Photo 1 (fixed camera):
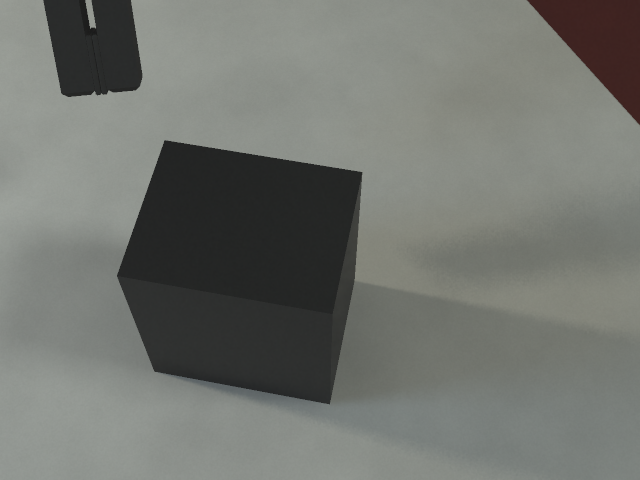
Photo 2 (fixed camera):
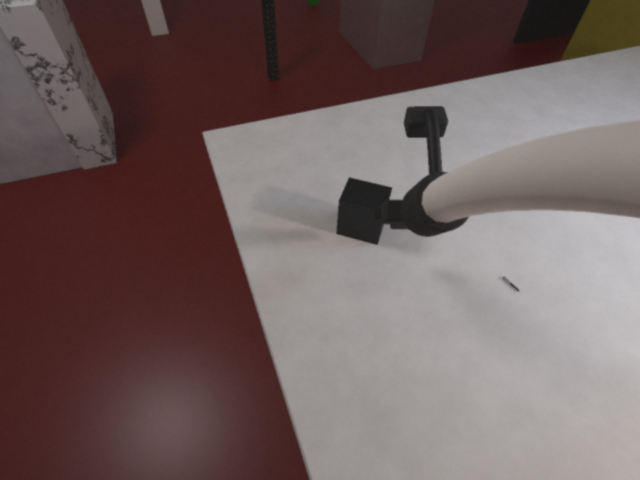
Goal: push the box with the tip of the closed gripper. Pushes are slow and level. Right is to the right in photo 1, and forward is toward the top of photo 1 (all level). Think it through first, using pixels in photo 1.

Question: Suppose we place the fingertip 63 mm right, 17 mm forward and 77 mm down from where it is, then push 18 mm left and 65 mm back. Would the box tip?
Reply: Center of mass: (251, 278)
Path: (279, 171) to (232, 298)
The push is 5 mm up, and the edge of the base is 30 mm past the center of mass.
Tipping takes table friction over about 6.0, and most tables have less.
Answer: No
